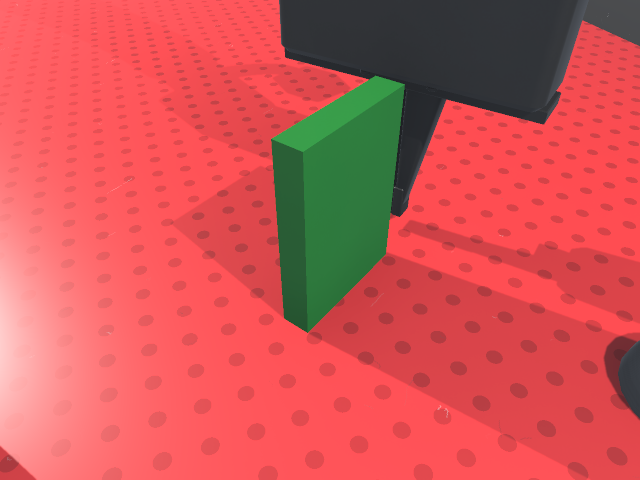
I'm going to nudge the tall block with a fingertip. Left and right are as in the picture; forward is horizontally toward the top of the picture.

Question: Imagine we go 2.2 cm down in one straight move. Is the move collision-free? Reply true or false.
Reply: false
